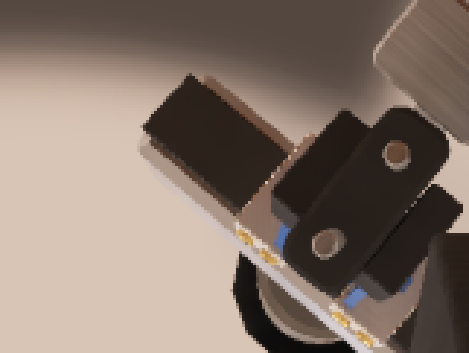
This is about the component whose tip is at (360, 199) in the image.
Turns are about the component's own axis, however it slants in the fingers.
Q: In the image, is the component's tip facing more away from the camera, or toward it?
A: toward
